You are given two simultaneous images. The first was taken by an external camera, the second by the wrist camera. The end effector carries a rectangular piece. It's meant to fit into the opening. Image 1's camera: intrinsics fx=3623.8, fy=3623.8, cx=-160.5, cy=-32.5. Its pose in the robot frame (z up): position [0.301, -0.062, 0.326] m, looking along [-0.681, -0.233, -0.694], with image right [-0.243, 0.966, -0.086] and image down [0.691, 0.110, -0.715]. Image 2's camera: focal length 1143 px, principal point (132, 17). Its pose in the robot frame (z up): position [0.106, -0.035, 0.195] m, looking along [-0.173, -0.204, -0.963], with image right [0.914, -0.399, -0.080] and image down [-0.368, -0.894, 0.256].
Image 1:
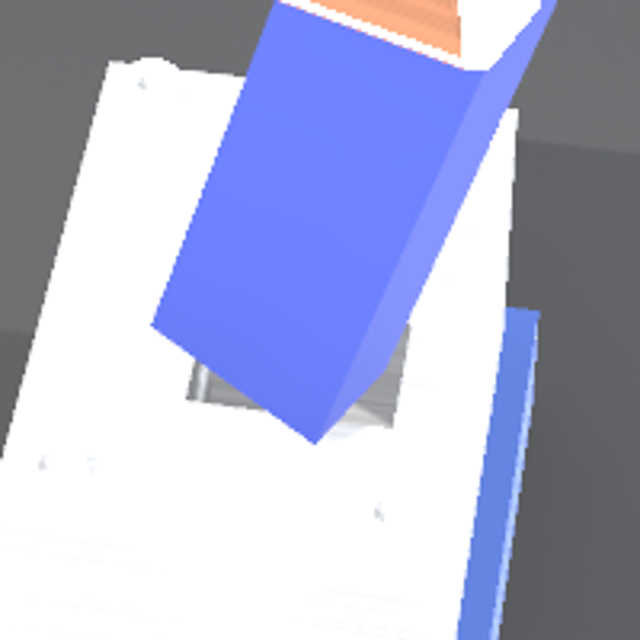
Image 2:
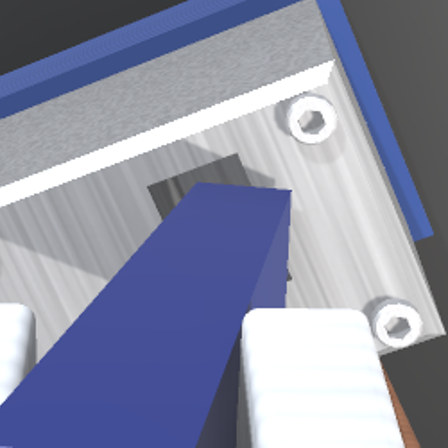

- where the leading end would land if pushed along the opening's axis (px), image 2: (240, 247)
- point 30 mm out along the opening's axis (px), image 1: (299, 149)
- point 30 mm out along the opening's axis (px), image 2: (218, 353)

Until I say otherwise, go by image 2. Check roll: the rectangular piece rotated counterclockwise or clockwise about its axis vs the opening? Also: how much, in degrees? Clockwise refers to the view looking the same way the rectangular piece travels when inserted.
clockwise, 24 degrees

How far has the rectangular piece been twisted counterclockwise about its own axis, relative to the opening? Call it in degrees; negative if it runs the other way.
-24
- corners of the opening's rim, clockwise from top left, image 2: (146, 186), (237, 152), (292, 279), (203, 310)
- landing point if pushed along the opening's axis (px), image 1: (265, 372)
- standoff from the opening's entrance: 2.9 mm
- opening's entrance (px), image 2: (220, 233)
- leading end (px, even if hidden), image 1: (265, 353)

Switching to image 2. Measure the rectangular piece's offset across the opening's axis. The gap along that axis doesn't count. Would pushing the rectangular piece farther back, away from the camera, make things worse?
Yes
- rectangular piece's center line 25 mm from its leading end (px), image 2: (216, 308)
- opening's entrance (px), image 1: (299, 362)
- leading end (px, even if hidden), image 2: (240, 257)

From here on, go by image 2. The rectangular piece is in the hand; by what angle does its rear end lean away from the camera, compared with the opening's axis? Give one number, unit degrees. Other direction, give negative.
-13

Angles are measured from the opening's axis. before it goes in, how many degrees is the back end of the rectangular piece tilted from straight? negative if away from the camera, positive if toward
+13°

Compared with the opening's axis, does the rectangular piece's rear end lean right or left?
left
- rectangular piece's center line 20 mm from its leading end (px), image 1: (321, 221)

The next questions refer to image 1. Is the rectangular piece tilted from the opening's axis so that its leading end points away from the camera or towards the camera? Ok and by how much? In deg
away, 1 degree
